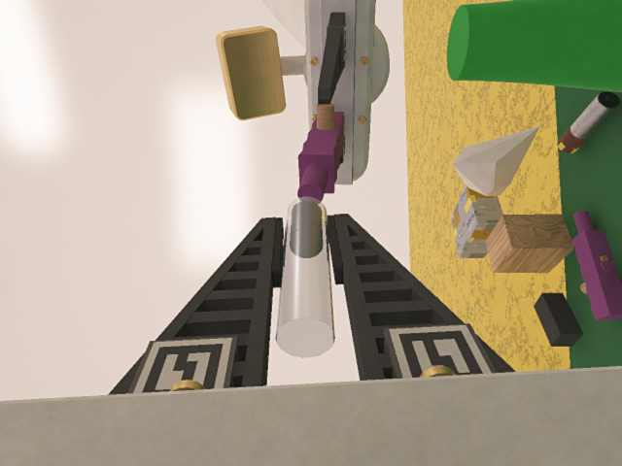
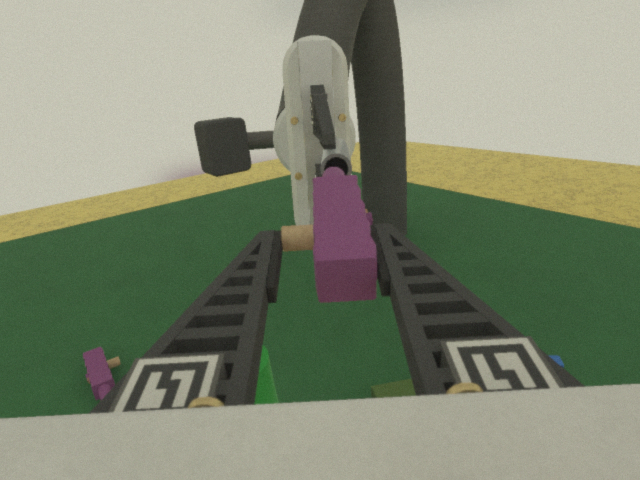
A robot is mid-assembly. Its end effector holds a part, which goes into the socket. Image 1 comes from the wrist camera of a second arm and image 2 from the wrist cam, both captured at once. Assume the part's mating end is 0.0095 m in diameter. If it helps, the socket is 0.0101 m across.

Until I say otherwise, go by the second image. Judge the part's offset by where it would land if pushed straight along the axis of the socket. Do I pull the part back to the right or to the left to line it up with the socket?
right
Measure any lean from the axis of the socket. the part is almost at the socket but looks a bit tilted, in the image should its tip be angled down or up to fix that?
its tip should be angled down.
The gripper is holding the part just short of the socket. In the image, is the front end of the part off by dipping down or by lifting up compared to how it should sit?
up
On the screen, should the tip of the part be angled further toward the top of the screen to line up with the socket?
No
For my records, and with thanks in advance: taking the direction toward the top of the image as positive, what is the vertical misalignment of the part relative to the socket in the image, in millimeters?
-1.4 mm
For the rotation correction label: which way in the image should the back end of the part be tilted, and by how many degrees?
Left, 2.8°
